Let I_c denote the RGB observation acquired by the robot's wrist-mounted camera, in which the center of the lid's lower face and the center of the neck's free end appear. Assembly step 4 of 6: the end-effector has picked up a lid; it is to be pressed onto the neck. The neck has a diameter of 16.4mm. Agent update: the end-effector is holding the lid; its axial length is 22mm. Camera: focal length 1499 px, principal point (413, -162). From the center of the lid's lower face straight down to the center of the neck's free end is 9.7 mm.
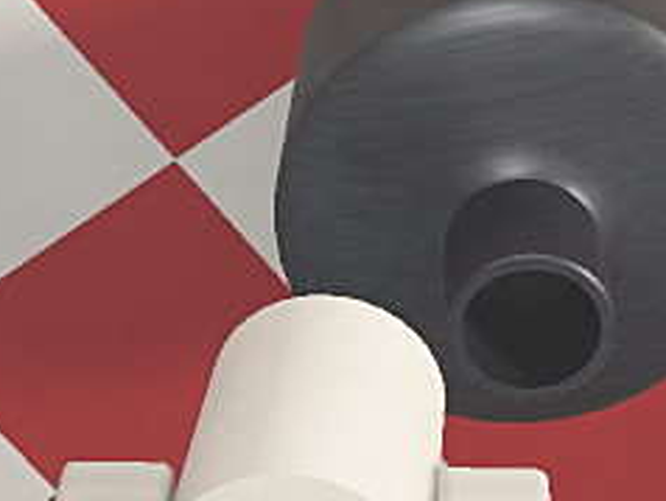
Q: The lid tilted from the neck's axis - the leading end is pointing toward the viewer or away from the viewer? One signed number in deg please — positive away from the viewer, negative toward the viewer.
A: 0
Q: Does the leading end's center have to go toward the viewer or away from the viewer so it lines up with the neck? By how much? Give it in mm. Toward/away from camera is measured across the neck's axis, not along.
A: Away, 0.4 mm
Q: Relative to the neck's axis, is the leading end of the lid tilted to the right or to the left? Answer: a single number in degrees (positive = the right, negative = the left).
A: 4
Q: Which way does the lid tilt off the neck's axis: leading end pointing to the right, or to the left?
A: Right
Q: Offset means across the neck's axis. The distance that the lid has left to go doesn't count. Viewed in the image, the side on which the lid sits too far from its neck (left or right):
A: Left
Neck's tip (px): (531, 329)
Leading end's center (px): (328, 393)
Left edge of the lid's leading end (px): (213, 389)
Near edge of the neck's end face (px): (532, 255)
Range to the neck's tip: 15.1 cm
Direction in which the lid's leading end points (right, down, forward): [0.07, -0.30, 0.95]
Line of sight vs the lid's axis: 39°
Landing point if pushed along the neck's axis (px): (334, 326)
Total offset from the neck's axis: 18.8 mm
